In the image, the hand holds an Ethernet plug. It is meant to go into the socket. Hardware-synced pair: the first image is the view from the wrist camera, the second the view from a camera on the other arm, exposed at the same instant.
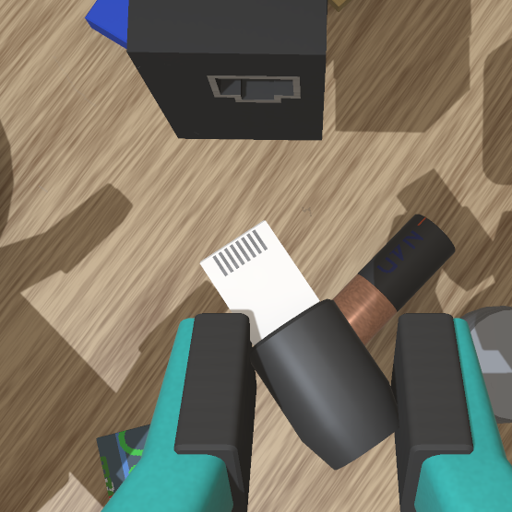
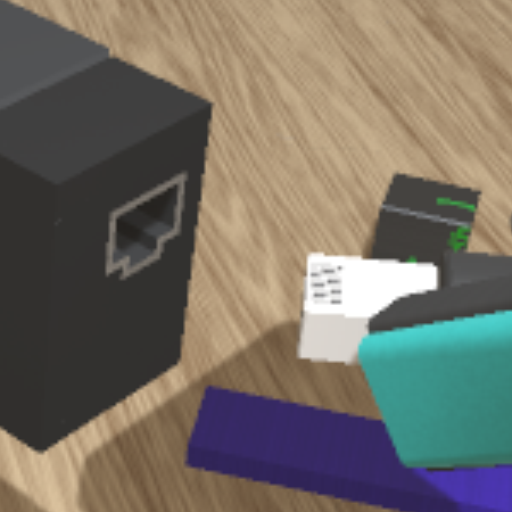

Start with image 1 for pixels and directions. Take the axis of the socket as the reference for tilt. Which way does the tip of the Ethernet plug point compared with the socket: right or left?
Left
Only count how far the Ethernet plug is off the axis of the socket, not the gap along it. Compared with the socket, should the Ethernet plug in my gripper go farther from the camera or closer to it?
It should go farther from the camera.
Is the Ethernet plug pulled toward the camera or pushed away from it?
pulled
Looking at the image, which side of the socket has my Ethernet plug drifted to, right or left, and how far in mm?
Left, 2.7 mm
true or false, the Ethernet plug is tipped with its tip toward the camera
false
